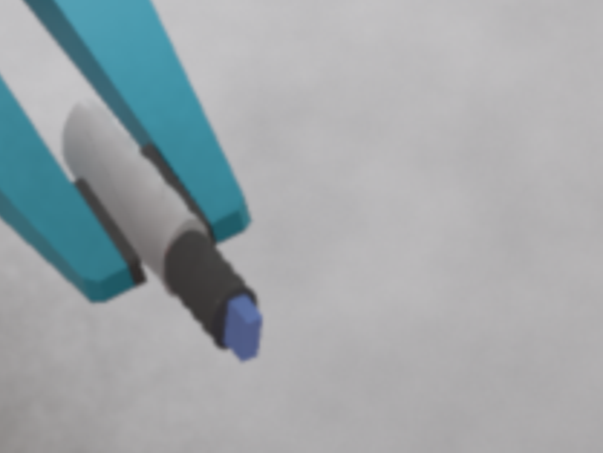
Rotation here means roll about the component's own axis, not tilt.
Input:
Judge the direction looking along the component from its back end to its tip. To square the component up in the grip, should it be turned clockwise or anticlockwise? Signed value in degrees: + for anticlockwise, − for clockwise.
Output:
-17

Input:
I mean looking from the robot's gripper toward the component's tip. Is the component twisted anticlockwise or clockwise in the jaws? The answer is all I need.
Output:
anticlockwise
